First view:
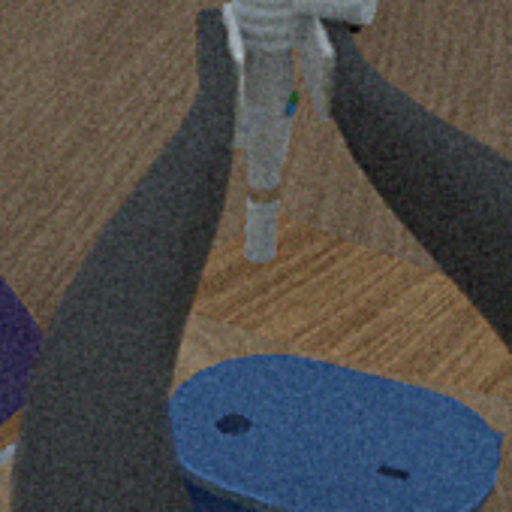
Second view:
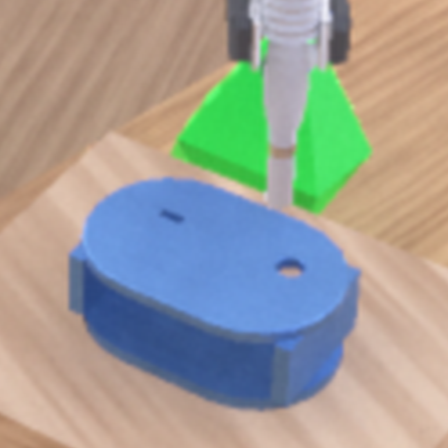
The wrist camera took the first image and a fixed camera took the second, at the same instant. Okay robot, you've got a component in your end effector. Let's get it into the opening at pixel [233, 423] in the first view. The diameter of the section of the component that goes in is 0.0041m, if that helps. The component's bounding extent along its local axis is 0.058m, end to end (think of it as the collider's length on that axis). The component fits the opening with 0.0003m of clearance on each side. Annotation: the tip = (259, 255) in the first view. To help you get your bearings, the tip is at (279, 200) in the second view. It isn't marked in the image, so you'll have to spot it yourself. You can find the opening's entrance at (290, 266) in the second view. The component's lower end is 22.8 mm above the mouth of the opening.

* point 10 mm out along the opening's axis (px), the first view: (236, 372)
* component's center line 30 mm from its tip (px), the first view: (268, 62)
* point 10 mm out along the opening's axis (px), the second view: (293, 220)
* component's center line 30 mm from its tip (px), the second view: (288, 46)
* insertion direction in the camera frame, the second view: [0.00, 0.81, 0.58]
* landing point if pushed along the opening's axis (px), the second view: (272, 308)
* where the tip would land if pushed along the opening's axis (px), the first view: (252, 375)
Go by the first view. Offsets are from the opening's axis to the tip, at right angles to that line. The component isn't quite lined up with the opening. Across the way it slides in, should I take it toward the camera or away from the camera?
toward
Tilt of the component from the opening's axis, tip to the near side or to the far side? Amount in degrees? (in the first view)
0°
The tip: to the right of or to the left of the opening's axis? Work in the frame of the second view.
left
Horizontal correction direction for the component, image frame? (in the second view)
right
